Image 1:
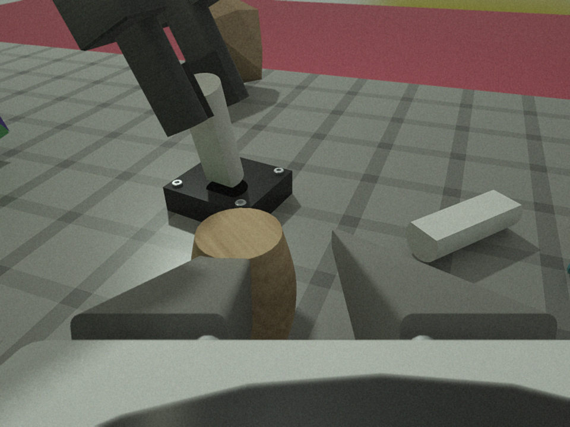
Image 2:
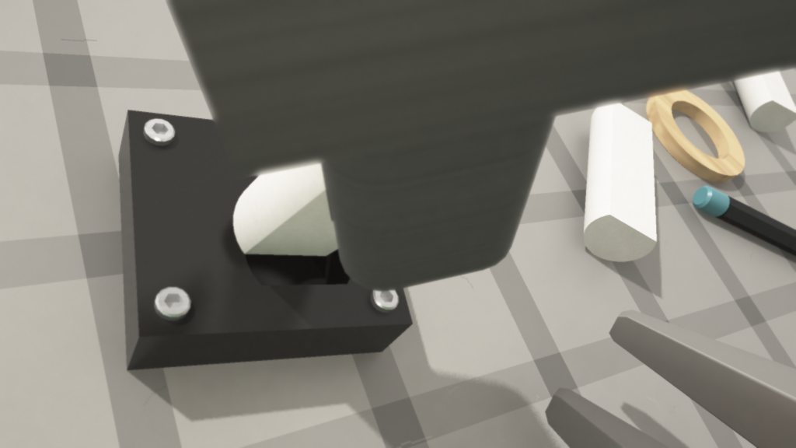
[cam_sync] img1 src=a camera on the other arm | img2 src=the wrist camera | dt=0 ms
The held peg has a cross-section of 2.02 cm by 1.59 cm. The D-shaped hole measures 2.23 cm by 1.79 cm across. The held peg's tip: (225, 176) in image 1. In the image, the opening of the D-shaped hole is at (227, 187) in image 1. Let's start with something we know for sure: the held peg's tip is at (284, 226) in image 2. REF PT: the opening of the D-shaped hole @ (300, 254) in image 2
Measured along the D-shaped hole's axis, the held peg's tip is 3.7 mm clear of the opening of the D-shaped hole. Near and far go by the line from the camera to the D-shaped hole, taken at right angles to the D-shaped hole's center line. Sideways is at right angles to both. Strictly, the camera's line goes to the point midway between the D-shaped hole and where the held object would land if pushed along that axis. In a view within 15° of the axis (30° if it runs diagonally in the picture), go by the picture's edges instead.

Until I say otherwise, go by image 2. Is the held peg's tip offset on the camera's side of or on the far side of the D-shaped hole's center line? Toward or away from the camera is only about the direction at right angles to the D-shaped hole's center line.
far side

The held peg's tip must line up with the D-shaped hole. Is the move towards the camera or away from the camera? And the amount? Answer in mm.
towards, 1 mm

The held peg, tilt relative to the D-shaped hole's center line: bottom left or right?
left

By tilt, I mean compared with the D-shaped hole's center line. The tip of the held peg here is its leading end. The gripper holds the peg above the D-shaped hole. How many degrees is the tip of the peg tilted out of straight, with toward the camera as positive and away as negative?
-11°

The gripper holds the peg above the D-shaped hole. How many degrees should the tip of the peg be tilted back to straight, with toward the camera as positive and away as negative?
+11°
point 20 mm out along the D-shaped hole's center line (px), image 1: (223, 153)
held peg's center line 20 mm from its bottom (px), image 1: (216, 147)
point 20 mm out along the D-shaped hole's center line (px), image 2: (337, 197)
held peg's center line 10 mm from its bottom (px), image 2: (305, 210)
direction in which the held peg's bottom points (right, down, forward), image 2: [-0.52, 0.29, 0.81]
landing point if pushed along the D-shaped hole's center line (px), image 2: (278, 236)
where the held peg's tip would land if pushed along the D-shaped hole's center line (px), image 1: (225, 182)

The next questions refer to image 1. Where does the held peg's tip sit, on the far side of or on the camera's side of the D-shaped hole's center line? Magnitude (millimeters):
far side, 6 mm

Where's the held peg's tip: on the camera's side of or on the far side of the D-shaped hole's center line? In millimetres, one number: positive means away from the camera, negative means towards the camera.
6

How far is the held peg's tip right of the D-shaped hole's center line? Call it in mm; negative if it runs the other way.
0

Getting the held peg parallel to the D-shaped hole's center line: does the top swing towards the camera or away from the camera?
away

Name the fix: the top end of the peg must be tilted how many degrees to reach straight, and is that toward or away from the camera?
13 degrees away from the camera
